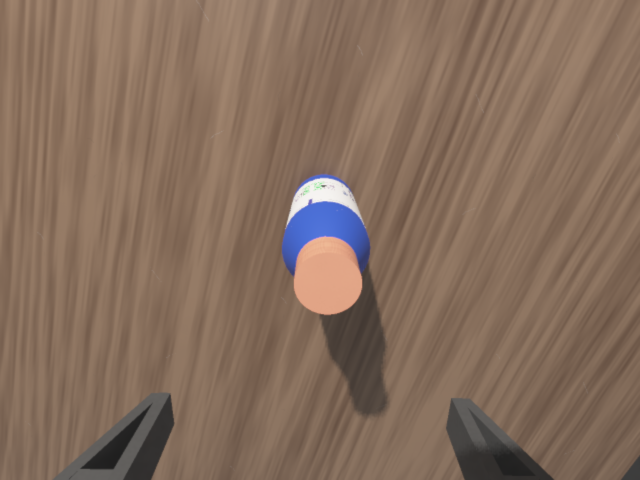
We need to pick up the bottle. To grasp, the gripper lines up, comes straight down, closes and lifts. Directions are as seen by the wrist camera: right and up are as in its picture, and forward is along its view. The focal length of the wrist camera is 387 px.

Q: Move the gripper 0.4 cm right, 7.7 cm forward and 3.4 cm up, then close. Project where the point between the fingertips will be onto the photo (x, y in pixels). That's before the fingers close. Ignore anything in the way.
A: (324, 255)

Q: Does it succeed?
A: Yes
